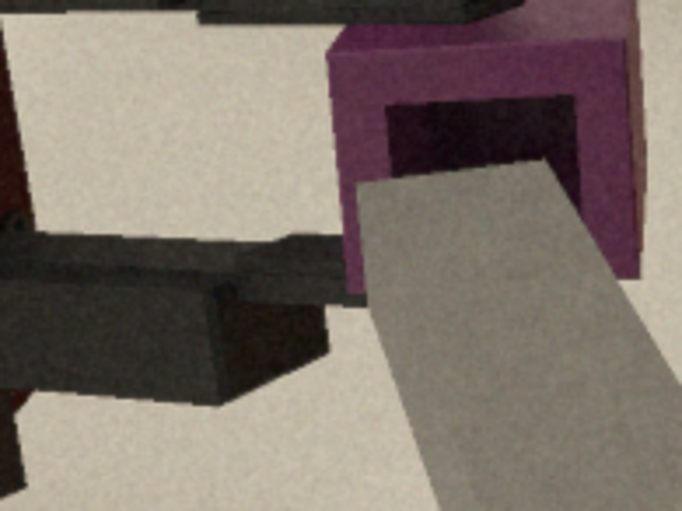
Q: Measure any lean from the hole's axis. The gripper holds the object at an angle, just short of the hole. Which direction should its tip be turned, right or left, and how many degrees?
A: Right, 14 degrees

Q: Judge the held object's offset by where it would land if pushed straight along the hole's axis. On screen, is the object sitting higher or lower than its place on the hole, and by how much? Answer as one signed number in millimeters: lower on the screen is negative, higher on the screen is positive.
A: +1.7 mm

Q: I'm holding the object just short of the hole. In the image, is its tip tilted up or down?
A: Up

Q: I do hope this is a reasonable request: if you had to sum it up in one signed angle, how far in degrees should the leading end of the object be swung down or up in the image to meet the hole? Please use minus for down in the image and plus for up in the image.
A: -6°

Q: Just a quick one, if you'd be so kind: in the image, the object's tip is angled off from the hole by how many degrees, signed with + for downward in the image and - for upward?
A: -6°
